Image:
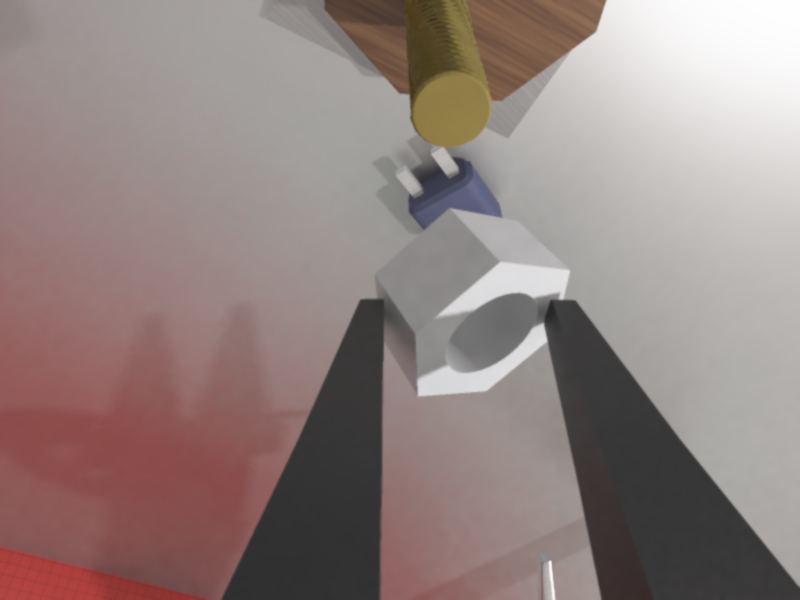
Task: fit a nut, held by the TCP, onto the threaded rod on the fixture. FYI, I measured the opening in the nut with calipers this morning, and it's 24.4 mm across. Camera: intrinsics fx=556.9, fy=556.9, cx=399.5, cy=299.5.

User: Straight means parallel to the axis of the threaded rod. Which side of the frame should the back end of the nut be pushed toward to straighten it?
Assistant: Left
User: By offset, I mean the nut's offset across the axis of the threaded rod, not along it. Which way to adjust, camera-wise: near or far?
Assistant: Near.
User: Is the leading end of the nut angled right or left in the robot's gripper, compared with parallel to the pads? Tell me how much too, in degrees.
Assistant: Left, 26°
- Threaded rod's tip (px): (451, 112)
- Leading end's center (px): (447, 279)
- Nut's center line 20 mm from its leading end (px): (491, 333)
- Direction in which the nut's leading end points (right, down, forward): [-0.44, -0.63, 0.64]
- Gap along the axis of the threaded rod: 48.9 mm
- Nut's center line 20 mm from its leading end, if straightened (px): (453, 341)
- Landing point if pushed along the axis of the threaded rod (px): (436, 170)
